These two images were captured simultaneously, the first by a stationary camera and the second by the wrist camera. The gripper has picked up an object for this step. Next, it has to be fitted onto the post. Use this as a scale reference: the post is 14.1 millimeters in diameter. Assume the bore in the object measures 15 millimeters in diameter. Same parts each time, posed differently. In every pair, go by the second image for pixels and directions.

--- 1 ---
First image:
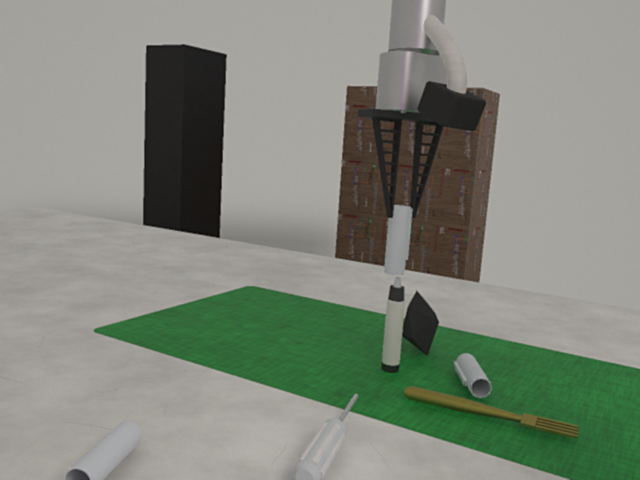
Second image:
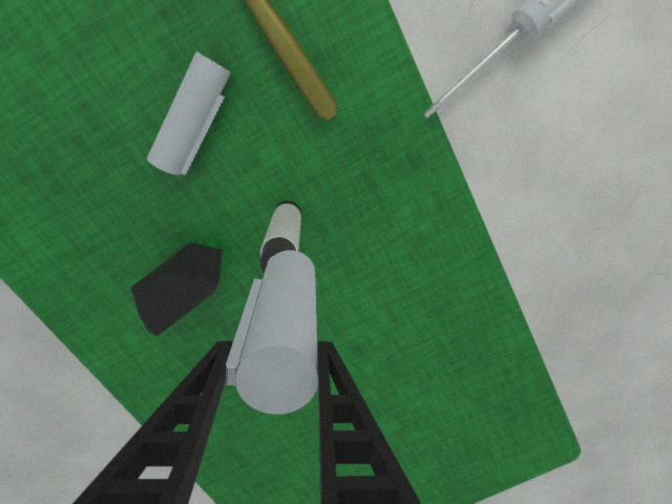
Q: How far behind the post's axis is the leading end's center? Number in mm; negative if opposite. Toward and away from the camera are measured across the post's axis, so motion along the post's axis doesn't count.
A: -2.8

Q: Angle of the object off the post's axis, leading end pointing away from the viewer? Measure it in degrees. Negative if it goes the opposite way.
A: 0

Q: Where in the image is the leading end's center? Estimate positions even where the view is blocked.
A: [290, 273]

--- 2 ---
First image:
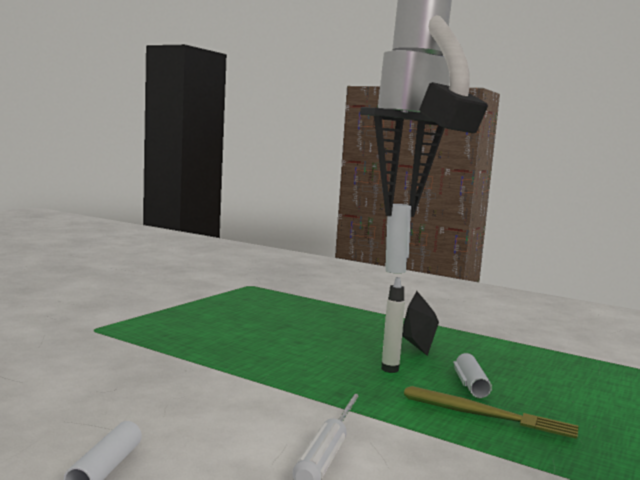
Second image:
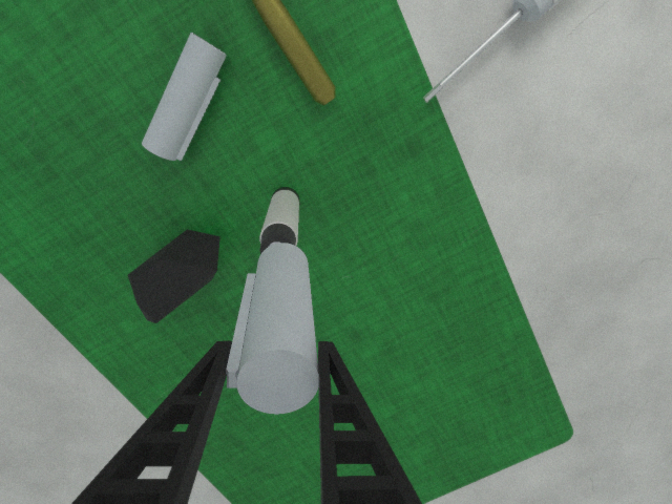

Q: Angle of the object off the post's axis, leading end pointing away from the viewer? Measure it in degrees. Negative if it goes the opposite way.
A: -1

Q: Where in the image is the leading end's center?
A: [283, 265]

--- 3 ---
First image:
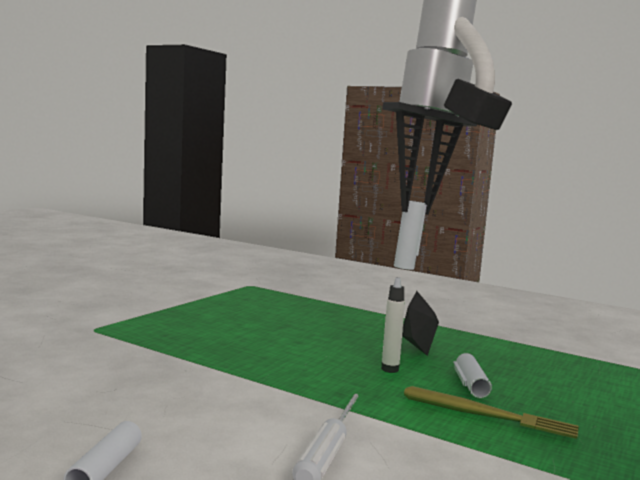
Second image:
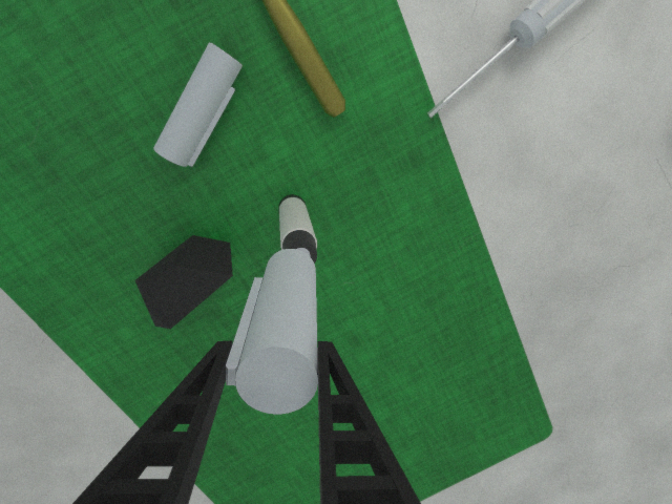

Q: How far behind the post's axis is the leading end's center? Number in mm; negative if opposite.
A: -1.5

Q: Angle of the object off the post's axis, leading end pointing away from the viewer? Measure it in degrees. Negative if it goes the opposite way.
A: +1

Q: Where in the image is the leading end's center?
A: [291, 271]
